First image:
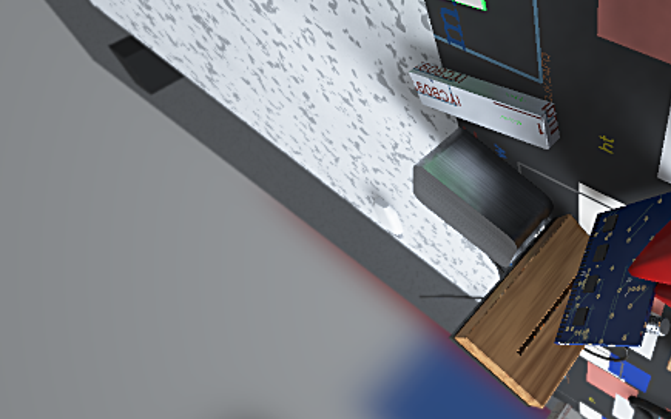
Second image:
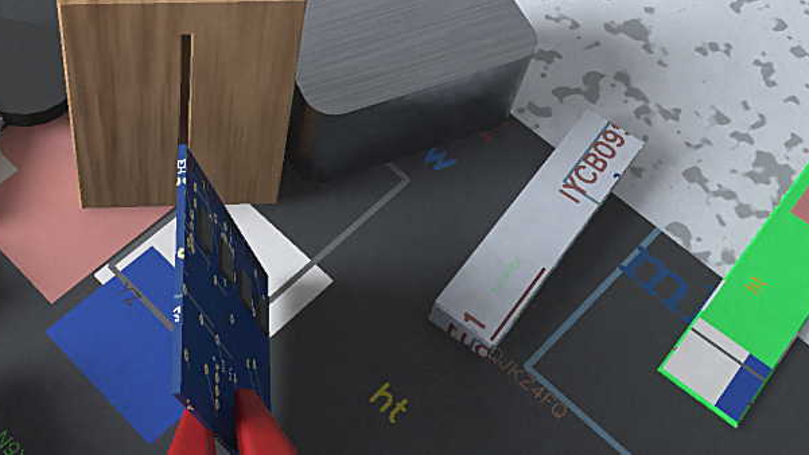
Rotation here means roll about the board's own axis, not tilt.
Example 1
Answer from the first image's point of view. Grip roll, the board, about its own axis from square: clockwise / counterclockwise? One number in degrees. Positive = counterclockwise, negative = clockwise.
19

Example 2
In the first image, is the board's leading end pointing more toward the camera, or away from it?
Away

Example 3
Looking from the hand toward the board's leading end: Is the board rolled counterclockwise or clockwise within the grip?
Counterclockwise

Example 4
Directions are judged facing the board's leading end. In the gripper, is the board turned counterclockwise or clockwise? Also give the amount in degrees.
Clockwise, 19°
